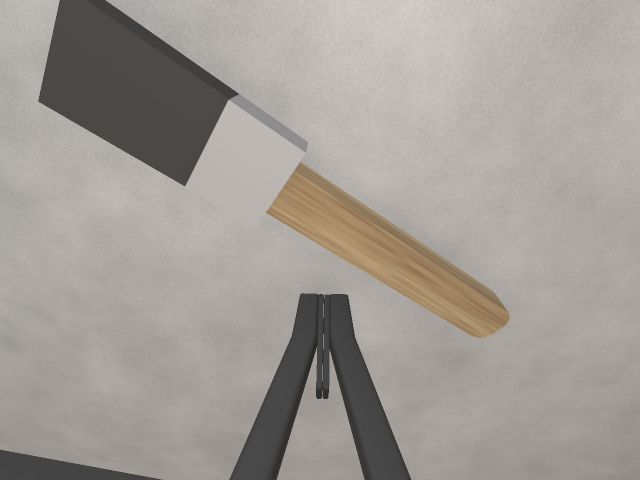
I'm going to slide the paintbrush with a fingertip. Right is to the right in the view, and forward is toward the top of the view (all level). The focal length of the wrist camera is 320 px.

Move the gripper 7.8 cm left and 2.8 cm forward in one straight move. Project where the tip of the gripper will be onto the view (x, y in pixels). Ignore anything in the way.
[116, 242]

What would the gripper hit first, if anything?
Nothing

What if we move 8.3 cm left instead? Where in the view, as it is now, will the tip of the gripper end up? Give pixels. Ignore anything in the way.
[126, 298]
